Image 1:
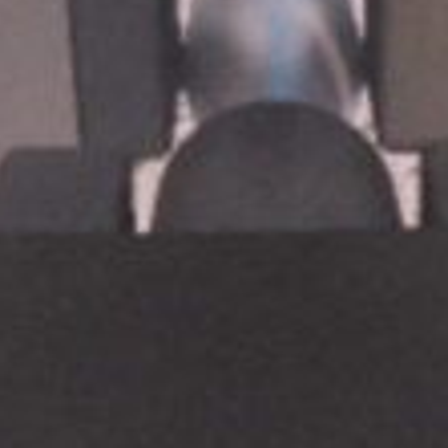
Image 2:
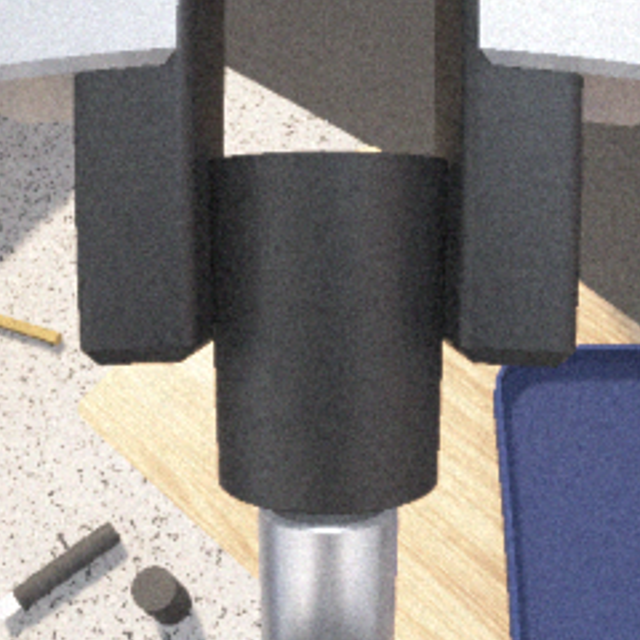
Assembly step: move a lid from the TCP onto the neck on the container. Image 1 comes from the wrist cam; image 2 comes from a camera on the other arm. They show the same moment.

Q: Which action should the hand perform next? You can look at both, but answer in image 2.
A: It's lined up and straight, so push it straight on.

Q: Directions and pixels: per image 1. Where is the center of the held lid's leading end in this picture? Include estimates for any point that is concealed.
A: (276, 215)

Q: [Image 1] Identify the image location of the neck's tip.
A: (276, 204)

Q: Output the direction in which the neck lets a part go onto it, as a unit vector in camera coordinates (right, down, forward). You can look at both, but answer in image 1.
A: [-0.01, -0.25, 0.97]

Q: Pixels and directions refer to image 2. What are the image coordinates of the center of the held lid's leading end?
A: (328, 480)

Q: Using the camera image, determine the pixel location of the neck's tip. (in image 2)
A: (327, 504)

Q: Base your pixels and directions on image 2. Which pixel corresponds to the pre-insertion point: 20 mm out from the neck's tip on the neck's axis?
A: (327, 269)

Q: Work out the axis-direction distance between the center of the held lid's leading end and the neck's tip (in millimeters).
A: 2 mm

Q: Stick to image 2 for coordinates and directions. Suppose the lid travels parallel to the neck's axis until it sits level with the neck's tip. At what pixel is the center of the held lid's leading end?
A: (328, 504)

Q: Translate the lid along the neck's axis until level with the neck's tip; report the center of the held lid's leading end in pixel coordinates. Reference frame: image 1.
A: (275, 205)

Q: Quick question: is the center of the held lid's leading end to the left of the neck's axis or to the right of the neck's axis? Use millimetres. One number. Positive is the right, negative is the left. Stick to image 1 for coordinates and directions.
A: 0
